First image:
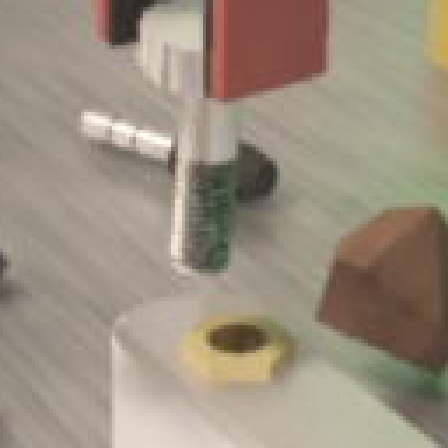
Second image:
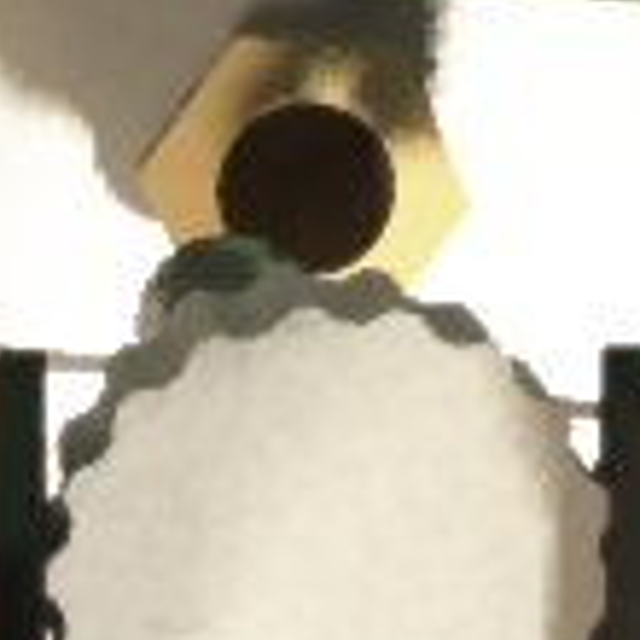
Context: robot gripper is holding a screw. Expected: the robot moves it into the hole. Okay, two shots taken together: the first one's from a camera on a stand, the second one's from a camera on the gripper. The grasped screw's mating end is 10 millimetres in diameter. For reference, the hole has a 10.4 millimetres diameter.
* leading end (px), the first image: (200, 263)
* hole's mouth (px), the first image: (237, 339)
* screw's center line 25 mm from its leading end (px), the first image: (209, 129)
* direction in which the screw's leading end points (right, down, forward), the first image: [-0.09, 0.90, 0.43]
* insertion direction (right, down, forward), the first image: [-0.04, 0.92, 0.38]
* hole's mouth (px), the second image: (306, 191)
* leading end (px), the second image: (221, 319)
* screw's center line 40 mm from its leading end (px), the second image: (321, 558)
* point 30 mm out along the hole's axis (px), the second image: (344, 330)
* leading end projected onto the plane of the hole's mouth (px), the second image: (213, 258)
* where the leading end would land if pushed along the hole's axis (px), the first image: (200, 333)
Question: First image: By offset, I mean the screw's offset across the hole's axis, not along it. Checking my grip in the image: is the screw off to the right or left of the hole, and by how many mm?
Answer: Left, 6 mm
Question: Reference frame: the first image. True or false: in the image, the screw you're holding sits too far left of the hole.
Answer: True
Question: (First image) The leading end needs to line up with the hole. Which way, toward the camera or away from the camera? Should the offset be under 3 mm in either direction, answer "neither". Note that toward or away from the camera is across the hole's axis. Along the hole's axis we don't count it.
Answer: neither
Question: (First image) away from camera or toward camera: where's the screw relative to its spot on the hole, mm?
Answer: away from camera, 2 mm
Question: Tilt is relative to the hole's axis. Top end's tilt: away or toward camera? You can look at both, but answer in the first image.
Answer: toward
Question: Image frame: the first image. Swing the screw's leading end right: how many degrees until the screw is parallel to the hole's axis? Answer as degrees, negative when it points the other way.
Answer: 3
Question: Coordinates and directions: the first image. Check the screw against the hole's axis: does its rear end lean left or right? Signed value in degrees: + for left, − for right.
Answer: -3
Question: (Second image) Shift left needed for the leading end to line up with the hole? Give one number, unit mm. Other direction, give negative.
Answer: -5
